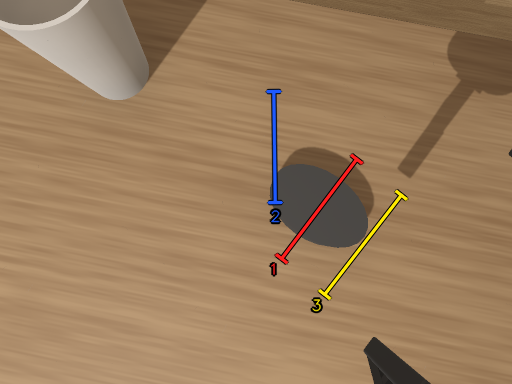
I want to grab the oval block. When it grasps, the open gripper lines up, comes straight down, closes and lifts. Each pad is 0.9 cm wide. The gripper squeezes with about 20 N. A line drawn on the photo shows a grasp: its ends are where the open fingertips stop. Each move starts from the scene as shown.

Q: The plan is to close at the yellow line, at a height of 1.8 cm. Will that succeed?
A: No.

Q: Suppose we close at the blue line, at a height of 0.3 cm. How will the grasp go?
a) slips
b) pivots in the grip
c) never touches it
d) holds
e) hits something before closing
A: e
